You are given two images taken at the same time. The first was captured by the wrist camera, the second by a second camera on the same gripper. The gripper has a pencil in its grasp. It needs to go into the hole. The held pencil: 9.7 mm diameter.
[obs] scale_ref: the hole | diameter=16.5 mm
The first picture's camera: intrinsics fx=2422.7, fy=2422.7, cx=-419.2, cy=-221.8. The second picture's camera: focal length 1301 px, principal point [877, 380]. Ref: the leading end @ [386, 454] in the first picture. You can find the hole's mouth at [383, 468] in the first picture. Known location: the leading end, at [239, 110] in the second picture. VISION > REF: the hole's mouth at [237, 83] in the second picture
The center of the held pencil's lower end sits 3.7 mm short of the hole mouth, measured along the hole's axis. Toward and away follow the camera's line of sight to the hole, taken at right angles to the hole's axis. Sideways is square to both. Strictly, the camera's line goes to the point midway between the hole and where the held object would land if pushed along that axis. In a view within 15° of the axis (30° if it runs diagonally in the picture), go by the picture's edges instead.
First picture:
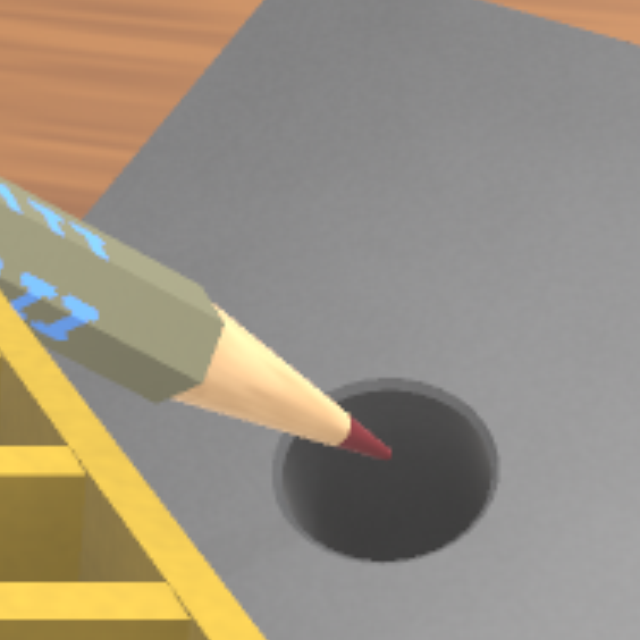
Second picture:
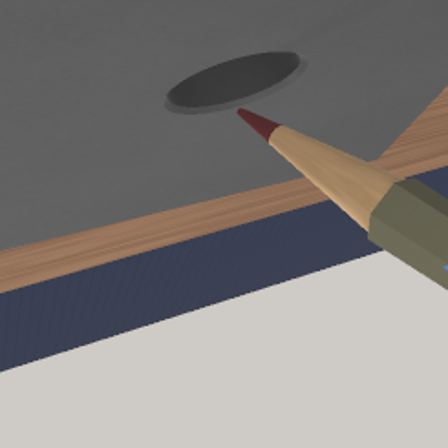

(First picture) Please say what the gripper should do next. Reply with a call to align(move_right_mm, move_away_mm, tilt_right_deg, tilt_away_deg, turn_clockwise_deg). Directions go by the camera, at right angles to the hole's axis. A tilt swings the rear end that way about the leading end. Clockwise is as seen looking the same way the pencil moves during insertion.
align(-0.6, 1.6, 33, 0, 0)
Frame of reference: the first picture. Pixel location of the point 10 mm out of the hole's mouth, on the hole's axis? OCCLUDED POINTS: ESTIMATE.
[358, 391]
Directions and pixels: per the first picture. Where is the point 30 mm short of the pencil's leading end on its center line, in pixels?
[105, 305]
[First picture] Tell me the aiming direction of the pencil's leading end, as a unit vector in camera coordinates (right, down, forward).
[0.82, 0.47, 0.33]
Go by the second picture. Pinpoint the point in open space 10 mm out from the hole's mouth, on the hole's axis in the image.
[271, 156]
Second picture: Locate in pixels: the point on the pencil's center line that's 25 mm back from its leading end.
[407, 218]
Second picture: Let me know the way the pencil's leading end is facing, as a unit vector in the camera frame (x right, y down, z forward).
[-0.84, -0.54, -0.01]
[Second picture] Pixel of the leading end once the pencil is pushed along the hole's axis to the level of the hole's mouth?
[226, 83]
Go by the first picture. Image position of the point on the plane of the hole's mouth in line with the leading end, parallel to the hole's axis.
[396, 482]
